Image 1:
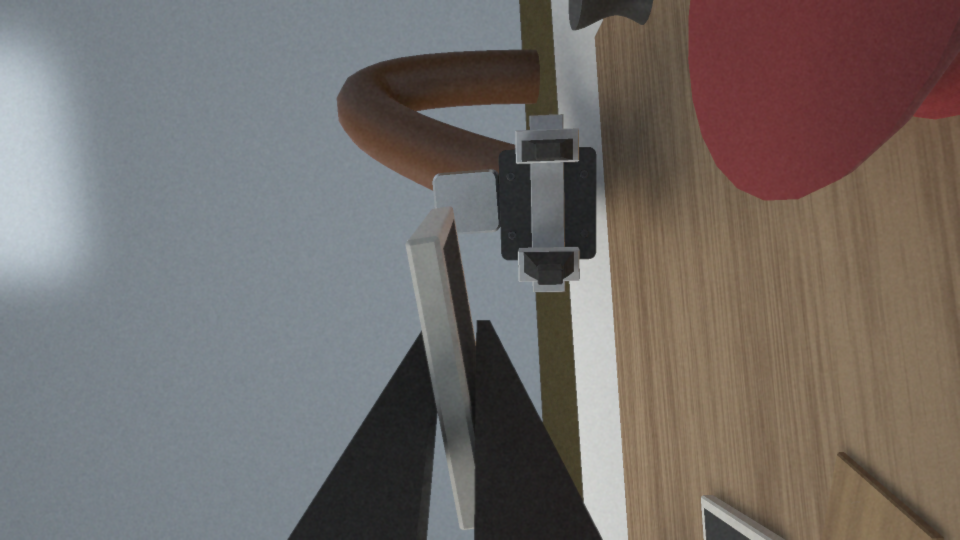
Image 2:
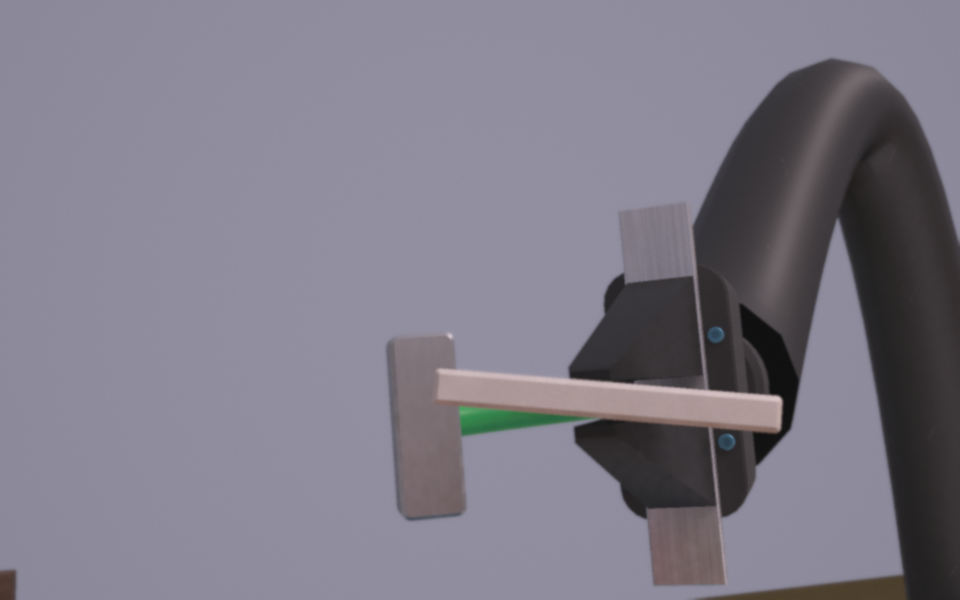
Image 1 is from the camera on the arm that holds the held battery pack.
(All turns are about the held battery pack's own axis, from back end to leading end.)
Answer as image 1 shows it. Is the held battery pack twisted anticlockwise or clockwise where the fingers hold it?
Anticlockwise
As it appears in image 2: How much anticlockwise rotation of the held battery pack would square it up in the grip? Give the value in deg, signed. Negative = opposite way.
9
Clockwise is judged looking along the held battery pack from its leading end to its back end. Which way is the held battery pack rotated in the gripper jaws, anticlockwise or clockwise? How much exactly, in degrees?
Clockwise, 9°
